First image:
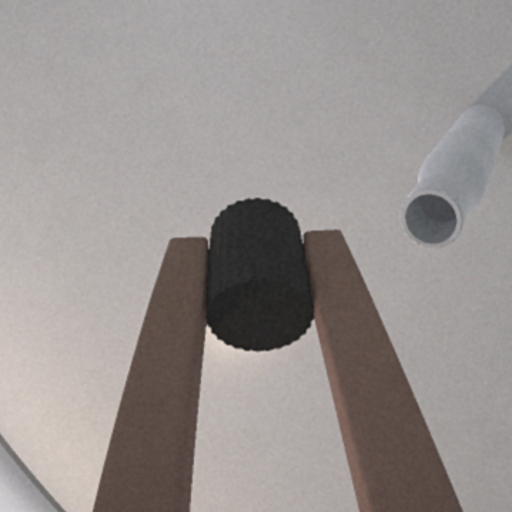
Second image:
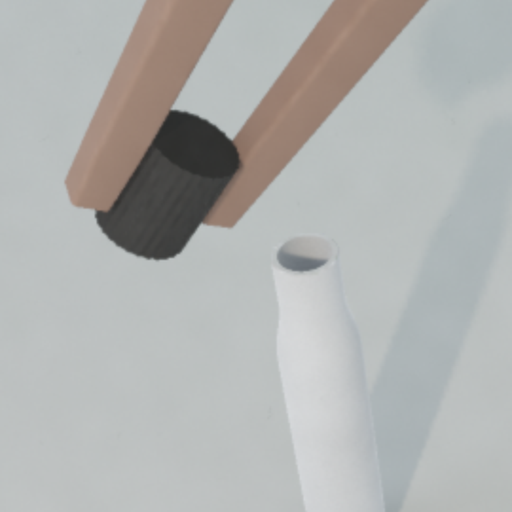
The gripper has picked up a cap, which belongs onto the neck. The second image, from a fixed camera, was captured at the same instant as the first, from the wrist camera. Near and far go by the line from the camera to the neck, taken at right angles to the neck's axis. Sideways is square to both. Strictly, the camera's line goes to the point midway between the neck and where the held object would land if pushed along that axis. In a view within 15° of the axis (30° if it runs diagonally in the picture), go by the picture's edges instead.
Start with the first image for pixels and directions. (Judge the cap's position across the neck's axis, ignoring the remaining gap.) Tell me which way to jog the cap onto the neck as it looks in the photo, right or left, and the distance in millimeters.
Right, 40.4 millimeters
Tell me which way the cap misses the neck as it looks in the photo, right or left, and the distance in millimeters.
Left, 40.4 millimeters
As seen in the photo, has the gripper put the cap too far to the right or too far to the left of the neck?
It has put it too far to the left.
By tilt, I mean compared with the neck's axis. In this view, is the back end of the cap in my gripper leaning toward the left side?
No
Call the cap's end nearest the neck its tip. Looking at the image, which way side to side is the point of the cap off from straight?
Left
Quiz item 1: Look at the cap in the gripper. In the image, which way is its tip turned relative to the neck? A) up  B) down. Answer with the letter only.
A
